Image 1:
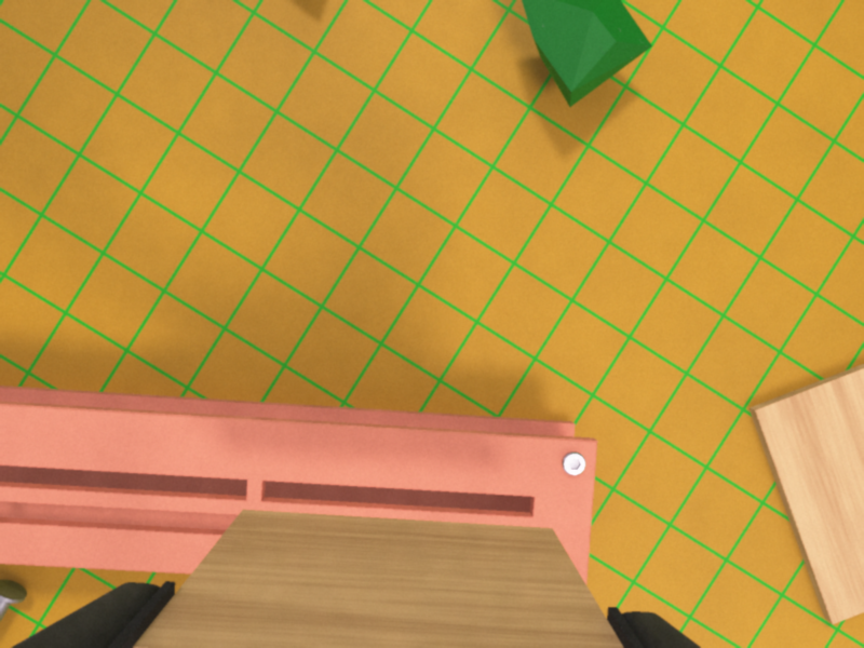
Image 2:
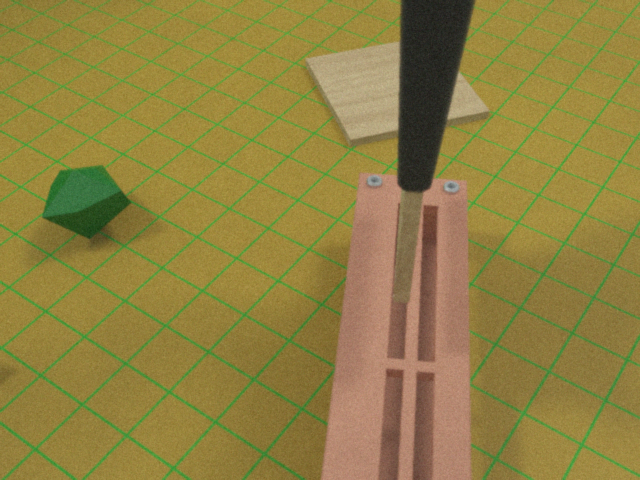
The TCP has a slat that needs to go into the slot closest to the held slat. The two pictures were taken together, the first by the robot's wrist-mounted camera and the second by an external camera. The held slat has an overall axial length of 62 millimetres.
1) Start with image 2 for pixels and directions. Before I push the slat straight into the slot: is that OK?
Yes. It's lined up and straight, so guide it straight in.
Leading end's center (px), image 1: (397, 528)
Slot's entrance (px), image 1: (398, 499)
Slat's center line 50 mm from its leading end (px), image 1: (390, 634)
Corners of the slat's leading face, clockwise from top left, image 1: (243, 509), (552, 527), (550, 547), (241, 529)
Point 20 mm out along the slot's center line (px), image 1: (397, 523)
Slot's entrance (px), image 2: (401, 273)
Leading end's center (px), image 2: (406, 217)
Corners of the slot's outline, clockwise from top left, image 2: (398, 202), (412, 203), (404, 359), (387, 357)
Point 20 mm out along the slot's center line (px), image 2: (406, 227)
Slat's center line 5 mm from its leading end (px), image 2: (407, 204)
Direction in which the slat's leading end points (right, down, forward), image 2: [0.00, 0.69, 0.72]
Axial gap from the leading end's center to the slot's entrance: 24.0 mm
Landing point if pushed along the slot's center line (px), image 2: (400, 273)
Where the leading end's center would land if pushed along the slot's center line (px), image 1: (398, 498)
